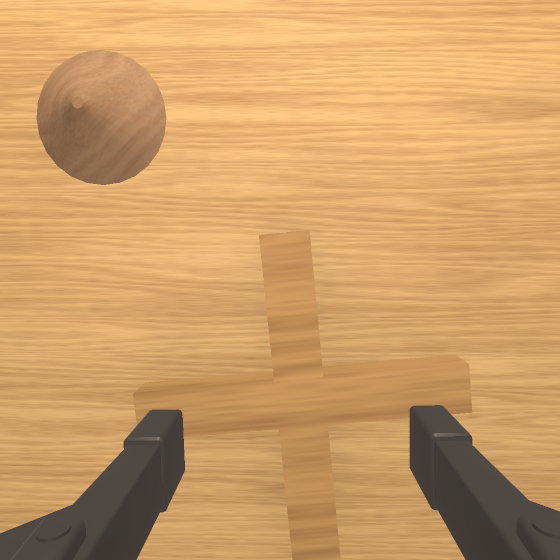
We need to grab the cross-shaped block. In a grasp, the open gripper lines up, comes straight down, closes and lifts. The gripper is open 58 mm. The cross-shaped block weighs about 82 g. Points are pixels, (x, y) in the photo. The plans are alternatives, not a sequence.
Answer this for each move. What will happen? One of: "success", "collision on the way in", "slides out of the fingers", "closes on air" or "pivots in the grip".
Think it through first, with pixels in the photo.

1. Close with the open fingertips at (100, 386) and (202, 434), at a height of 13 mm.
Way in: a finger hits the cross-shaped block at (221, 433).
Answer: collision on the way in

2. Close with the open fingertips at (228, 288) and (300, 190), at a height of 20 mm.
Way in: clear.
Between the pads: nothing. They close 3 mm short of it.
Answer: closes on air

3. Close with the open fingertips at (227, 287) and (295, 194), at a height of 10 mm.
Way in: clear.
The fingers overlap it by 8 mm from their tips.
They meet a corner or a slope.
That's too steep for friction to hold.
Answer: slides out of the fingers

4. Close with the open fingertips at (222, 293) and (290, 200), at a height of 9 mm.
Way in: clear.
The fingers overlap it by 8 mm from their tips.
They meet a corner or a slope.
That's too steep for friction to hold.
Answer: slides out of the fingers

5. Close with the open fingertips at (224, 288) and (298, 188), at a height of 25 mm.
Way in: clear.
Between the pads: nothing. They close 8 mm short of it.
Answer: closes on air
